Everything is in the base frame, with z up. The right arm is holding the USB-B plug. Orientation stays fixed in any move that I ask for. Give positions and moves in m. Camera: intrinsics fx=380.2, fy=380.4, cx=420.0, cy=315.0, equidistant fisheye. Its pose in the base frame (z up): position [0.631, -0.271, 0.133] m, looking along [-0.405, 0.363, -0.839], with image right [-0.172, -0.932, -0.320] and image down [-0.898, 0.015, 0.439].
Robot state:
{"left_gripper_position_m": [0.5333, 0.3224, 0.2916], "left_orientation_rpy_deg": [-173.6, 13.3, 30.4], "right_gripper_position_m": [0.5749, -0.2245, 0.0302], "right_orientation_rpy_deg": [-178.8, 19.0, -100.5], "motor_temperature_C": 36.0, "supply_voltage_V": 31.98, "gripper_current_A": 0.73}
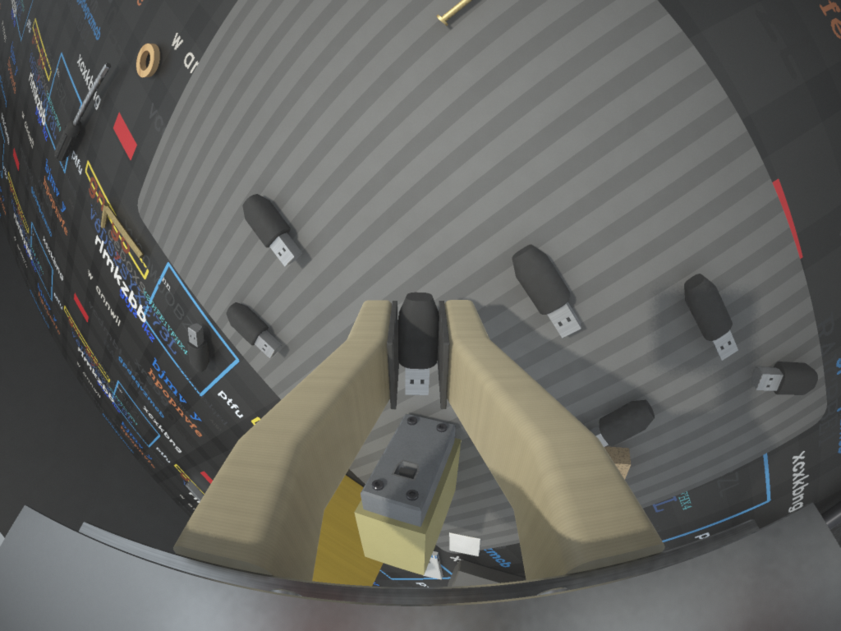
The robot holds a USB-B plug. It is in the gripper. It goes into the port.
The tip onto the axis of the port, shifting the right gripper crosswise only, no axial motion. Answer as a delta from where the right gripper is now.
[0.0006, 0.0034, 0.0028]

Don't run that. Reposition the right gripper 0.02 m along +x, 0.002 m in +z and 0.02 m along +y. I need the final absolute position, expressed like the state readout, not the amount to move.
[0.5949, -0.2045, 0.0322]

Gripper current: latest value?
0.73 A
